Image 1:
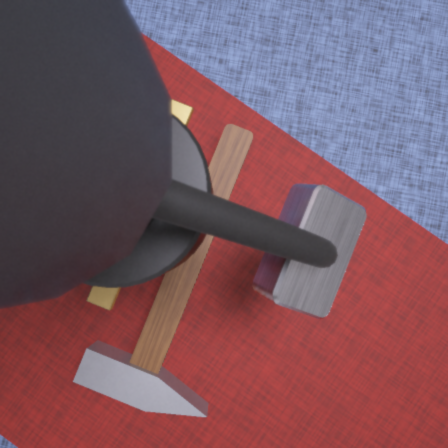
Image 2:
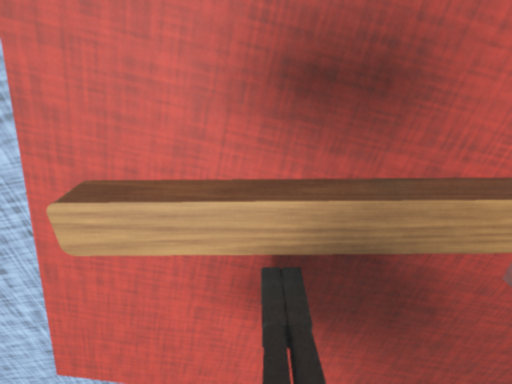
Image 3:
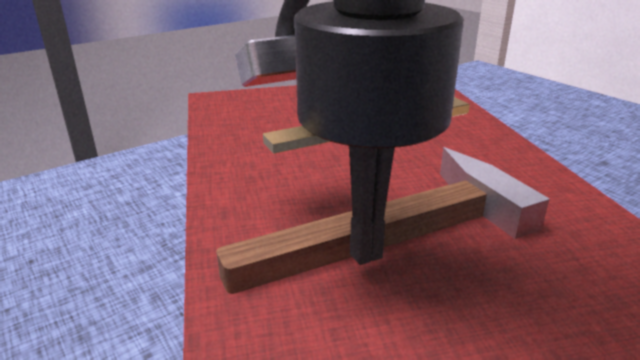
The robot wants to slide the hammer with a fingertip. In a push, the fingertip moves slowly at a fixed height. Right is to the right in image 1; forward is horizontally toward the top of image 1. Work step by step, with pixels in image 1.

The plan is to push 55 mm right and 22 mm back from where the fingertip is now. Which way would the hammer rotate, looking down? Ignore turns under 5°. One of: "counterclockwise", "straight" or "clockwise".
Center of mass: [141, 364]
Path: [165, 215] to [235, 243]
Looking along the push, its line passes 113 mm left of the center of mass.
Pushing on the left turns it clockwise.
Answer: clockwise
